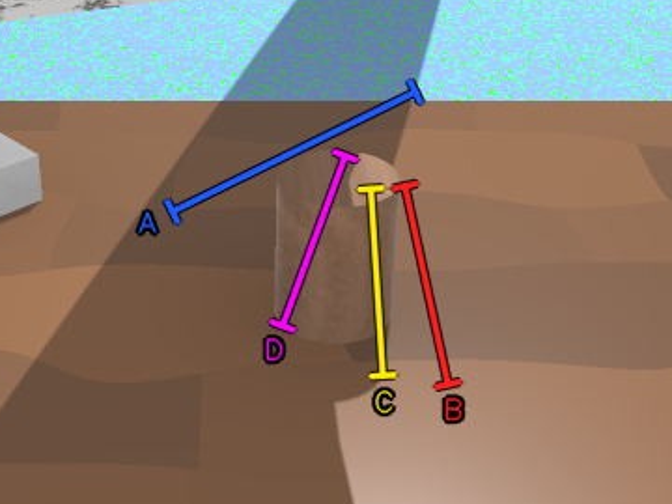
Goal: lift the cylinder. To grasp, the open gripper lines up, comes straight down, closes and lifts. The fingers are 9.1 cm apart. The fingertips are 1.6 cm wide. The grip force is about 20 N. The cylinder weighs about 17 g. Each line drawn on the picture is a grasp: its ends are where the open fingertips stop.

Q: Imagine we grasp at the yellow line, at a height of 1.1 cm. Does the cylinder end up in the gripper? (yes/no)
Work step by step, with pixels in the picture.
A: Open fingertips: (382, 375) and (370, 188)
Way in: clear.
The fingers overlap it by 2.8 cm from their tips.
Width at the pads: 2.9 cm
Once gripped, the pads press on it about 10° from head-on.
Weight: about 17 g
Center of mass: (335, 245), 1.0 cm horizontally from the middle of where it's gripped
The pads can hold that.
Answer: yes
